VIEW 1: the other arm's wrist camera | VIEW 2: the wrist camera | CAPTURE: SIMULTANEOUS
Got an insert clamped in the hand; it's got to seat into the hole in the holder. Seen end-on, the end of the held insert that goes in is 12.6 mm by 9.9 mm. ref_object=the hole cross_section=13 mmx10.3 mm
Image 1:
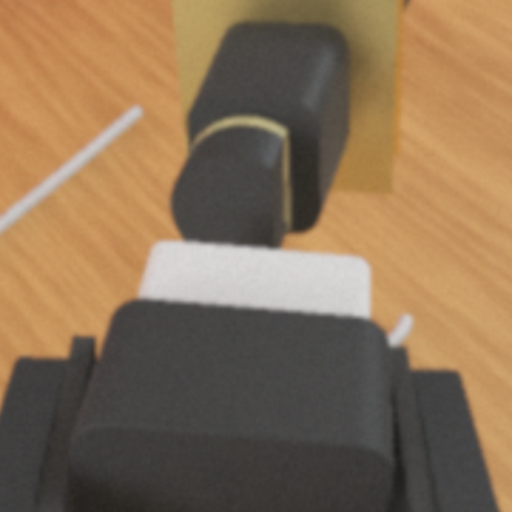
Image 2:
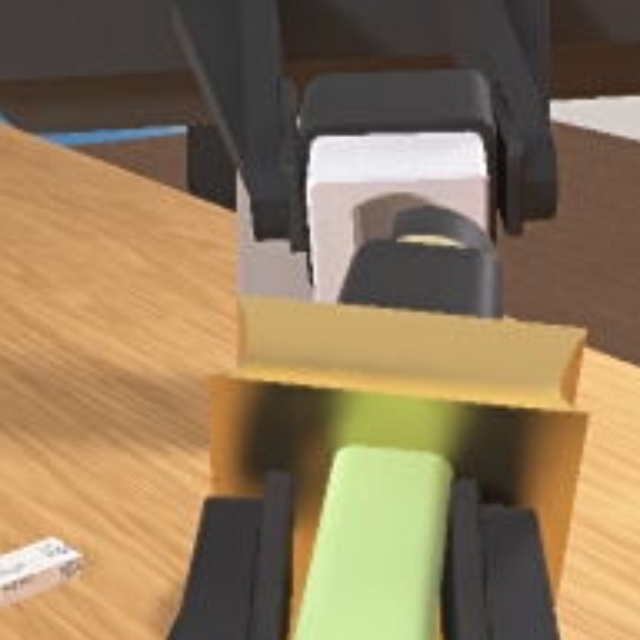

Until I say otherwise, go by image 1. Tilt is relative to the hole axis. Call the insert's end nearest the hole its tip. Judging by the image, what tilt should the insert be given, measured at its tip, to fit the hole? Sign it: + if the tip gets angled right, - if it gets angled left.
6.0°
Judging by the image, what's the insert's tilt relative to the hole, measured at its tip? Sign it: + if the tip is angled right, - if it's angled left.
-6.0°
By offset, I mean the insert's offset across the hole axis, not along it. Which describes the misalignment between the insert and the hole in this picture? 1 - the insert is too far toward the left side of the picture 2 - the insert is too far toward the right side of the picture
1
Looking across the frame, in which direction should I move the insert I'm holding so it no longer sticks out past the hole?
To the right.
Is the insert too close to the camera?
Yes.
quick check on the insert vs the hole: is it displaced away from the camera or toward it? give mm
toward the camera, 4.7 mm
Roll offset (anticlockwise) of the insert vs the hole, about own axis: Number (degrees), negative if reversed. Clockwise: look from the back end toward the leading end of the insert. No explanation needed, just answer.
-5.3
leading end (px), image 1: (235, 215)
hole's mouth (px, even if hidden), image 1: (256, 333)
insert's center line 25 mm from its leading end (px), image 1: (281, 102)
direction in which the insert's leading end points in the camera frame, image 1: [-0.14, 0.52, -0.84]
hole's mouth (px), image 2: (400, 257)
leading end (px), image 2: (431, 264)
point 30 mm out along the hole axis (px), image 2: (402, 432)
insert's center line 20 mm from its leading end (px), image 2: (411, 389)
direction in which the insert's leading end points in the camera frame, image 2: [0.08, -0.60, 0.80]
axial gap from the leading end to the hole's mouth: 10.7 mm
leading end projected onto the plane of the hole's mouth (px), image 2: (429, 211)
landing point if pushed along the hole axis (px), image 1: (222, 282)
